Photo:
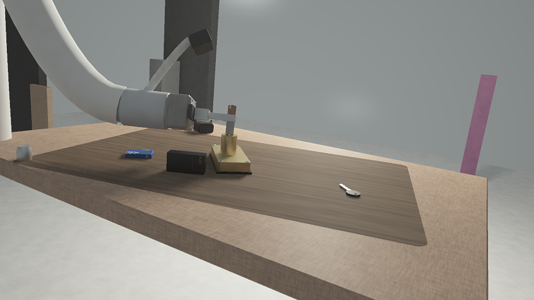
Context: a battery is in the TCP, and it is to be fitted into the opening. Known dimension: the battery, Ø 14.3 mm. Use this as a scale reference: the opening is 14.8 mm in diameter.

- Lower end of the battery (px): [229, 133]
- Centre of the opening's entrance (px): [229, 134]
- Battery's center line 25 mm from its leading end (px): [230, 119]
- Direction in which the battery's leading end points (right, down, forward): [-0.10, 0.99, -0.02]
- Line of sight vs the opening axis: 79 degrees
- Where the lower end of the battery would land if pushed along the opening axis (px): [229, 134]
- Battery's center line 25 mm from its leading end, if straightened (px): [230, 119]
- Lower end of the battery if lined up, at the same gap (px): [229, 133]
